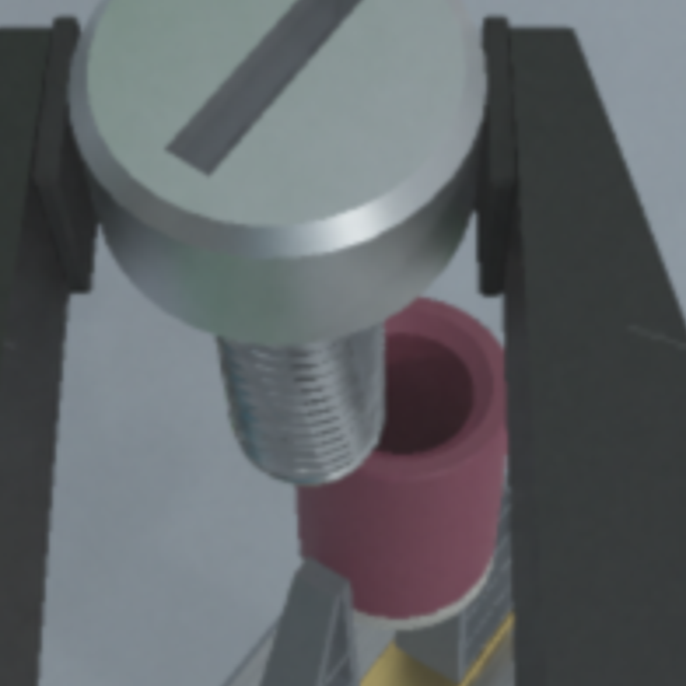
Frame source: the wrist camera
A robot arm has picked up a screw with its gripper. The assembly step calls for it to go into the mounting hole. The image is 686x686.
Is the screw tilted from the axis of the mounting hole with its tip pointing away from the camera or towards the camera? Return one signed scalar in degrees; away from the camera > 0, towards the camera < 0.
+9
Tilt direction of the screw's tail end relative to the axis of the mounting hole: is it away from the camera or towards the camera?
towards
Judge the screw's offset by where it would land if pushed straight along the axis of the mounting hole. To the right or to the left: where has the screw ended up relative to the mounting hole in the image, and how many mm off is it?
To the left, 10 mm
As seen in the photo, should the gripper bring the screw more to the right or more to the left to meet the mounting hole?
It should bring it more to the right.
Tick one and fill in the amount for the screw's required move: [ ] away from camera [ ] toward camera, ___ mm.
Away from camera, 11 mm
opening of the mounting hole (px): (401, 382)
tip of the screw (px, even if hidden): (306, 418)
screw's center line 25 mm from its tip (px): (296, 307)
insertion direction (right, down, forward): [-0.01, 0.72, 0.70]
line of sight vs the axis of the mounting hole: 34°
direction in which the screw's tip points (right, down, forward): [0.00, 0.60, 0.80]
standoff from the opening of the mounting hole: 10 mm
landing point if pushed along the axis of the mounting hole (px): (309, 468)
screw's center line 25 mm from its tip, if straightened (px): (299, 270)
